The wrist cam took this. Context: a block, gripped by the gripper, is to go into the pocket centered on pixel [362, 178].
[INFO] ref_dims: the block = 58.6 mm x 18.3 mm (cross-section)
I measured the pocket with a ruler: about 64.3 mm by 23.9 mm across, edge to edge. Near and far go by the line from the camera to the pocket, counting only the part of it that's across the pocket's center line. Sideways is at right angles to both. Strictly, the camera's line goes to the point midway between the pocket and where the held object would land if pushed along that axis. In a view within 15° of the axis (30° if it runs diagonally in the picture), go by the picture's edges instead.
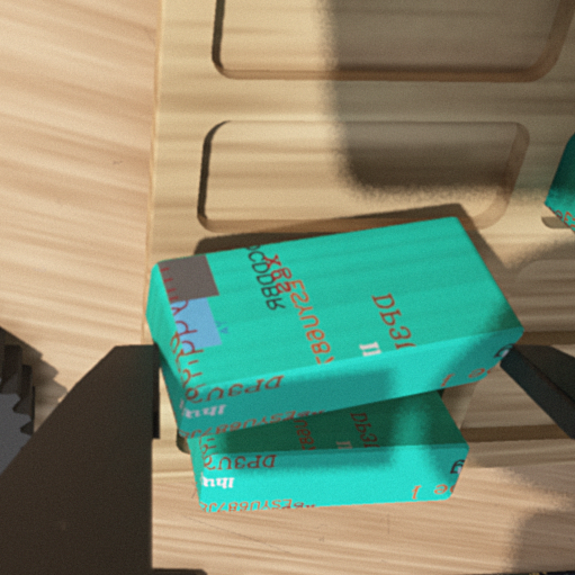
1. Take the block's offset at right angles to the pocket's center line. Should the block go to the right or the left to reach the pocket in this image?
The right
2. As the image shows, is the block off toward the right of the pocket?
No
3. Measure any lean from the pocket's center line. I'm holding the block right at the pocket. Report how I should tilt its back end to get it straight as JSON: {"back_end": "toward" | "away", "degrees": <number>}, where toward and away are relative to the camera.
{"back_end": "toward", "degrees": 22}
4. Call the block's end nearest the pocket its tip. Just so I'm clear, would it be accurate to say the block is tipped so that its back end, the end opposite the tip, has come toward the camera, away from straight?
No
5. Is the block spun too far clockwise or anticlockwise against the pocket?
anticlockwise
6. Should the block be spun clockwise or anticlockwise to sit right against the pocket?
clockwise
